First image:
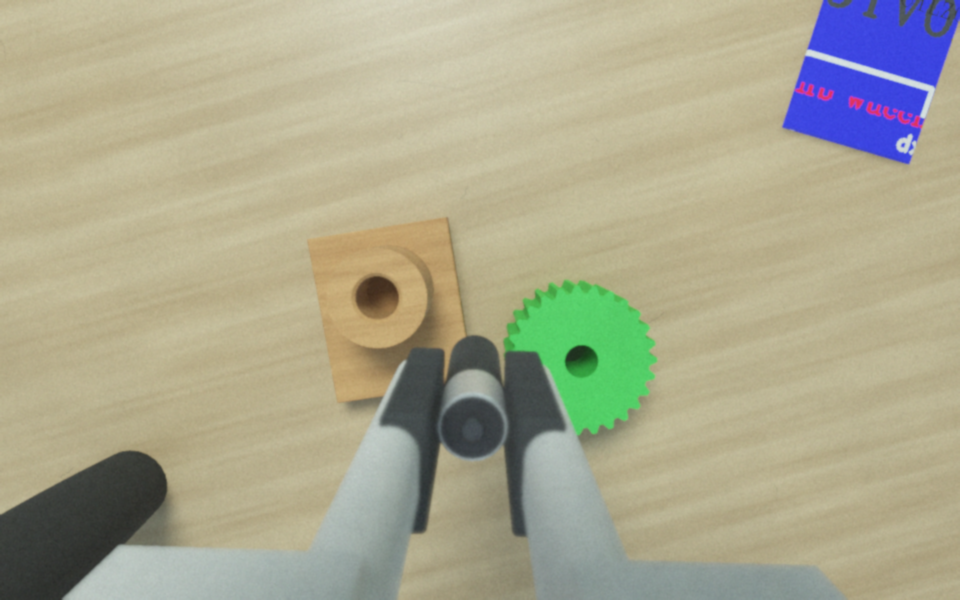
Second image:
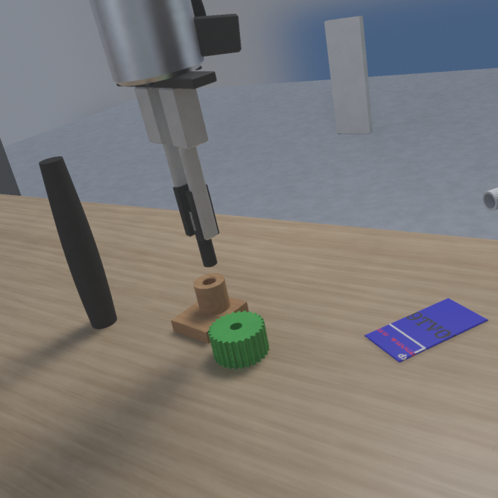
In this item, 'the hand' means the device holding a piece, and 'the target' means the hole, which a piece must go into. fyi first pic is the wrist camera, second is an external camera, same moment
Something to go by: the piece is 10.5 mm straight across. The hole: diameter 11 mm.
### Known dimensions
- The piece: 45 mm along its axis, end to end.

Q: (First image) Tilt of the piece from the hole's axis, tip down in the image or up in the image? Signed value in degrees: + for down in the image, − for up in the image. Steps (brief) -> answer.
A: Tip at [474, 358]
30 mm back along its center line: [473, 400]
If it were straight, that would be at [473, 394]
The difference has a component of 6.2 px down in the image
At about 5.84 px/mm, that's 6.2 / 5.84 = 1.1 mm
Its tail end leans asin(1.1 / 30) = 2° that way, so its tip points up in the image
Answer: -2
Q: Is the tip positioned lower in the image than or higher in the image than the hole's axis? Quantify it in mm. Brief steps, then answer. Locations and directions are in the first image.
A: Tip at [474, 358], hole at [376, 298]
Gap along the axis ≈ 26.3 mm
Pushed straight in, it lands at [475, 338]
Its miss has a component of 40.0 px down in the image
Scale that way ≈ 3.96 px/mm
Offset = 40.0 / 3.96 = 10.1 mm
Answer: lower, 10.1 mm
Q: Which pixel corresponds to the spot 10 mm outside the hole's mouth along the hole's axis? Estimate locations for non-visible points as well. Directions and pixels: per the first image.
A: [370, 302]
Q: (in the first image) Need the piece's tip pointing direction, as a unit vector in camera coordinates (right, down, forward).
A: [0.00, -0.14, 0.99]
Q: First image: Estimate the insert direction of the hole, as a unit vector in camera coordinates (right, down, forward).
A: [0.00, -0.11, 0.99]
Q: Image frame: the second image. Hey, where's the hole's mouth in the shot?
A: [208, 280]
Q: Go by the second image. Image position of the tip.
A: [210, 264]
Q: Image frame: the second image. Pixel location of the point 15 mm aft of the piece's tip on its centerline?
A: [205, 246]
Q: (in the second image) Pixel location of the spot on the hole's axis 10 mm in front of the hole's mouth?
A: [206, 269]
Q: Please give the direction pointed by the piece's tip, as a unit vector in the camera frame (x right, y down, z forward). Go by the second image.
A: [0.20, 0.88, 0.43]
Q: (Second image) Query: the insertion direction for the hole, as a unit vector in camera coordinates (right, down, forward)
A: [0.18, 0.89, 0.42]
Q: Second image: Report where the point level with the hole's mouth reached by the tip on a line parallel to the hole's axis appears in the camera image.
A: [217, 295]
